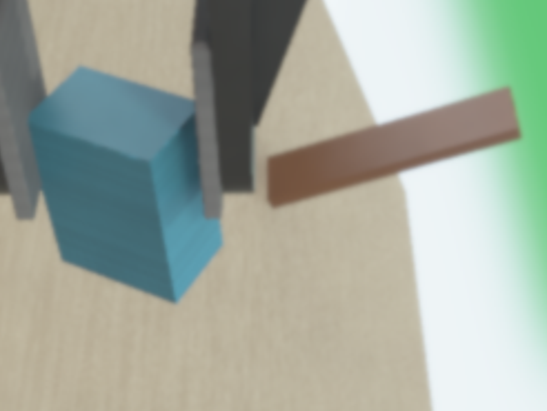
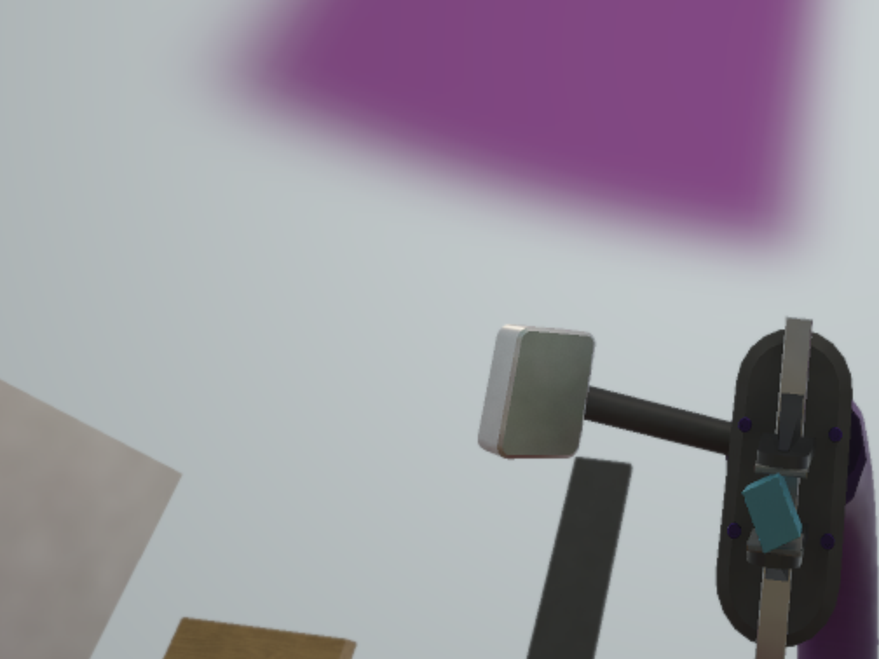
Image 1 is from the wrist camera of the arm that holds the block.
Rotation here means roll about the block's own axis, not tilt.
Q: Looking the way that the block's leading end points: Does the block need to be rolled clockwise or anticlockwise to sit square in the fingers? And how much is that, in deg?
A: Anticlockwise, 28°
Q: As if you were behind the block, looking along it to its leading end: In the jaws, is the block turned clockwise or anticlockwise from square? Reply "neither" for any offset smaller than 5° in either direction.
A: Clockwise
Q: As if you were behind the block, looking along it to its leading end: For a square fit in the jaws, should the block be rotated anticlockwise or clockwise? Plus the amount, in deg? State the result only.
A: Anticlockwise, 28°
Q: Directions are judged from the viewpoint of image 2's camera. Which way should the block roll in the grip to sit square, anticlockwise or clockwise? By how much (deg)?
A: Clockwise, 28°
